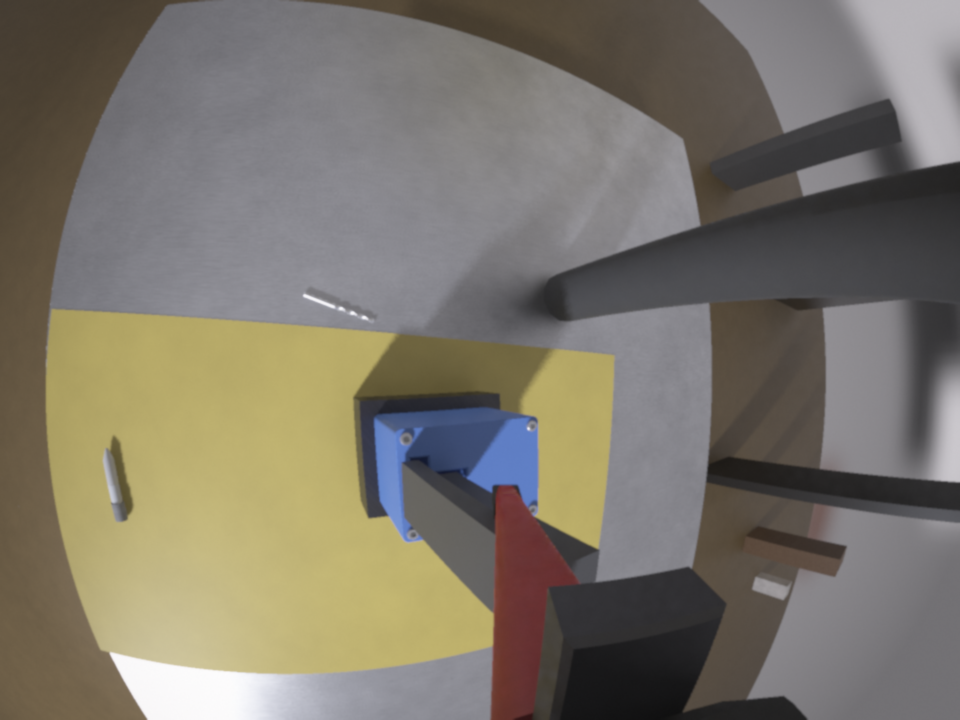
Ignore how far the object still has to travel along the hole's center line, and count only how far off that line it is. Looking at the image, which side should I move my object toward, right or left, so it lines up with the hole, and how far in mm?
Right, 6 mm
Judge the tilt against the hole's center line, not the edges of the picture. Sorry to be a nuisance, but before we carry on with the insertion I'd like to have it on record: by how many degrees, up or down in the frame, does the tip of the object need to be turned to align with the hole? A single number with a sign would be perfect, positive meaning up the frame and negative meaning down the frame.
-2°
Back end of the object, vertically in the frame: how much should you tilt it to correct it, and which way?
2°, up
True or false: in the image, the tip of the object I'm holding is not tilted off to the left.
False
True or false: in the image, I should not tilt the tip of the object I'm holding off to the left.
True
